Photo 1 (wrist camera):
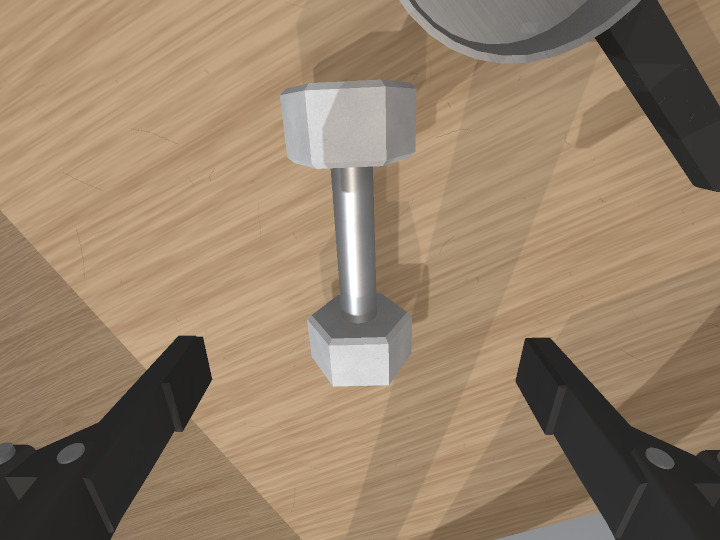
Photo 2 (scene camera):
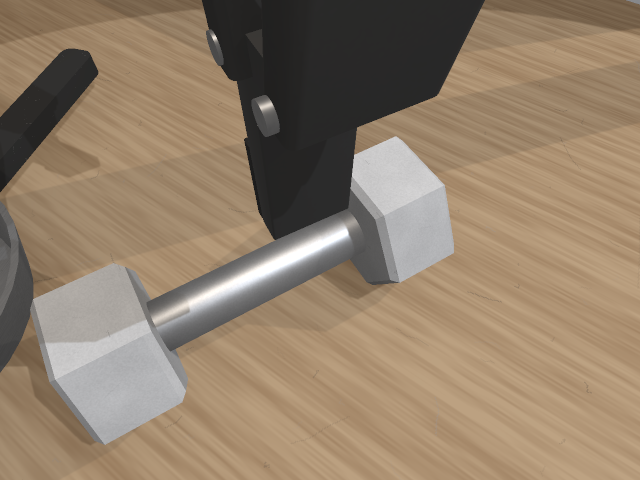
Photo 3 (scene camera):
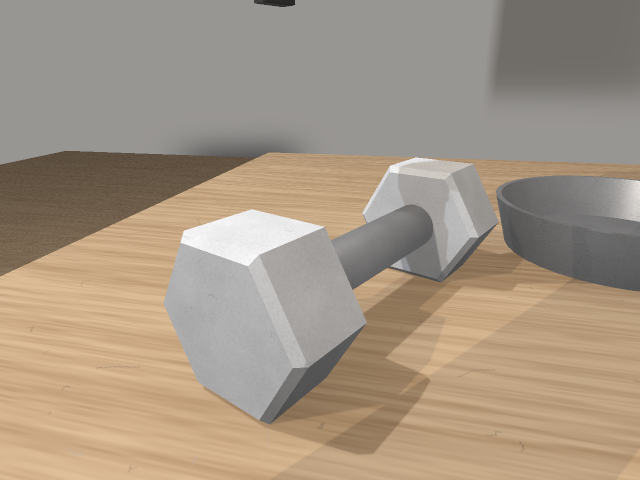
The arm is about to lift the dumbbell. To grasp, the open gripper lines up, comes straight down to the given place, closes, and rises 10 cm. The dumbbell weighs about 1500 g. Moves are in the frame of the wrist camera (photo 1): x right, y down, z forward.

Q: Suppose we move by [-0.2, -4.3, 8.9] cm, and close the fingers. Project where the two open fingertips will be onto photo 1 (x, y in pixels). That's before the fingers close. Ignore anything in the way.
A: [268, 248] and [446, 248]

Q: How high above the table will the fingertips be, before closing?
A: 4.2 cm

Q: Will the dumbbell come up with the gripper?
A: No

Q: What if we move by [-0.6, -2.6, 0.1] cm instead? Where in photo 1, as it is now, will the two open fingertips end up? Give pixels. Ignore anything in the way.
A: [191, 279] and [500, 281]

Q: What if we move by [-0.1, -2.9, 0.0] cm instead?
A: [206, 271] and [517, 272]

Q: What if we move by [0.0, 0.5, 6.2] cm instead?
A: [259, 337] and [464, 339]

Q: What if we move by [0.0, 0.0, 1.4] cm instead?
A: [224, 348] and [502, 350]
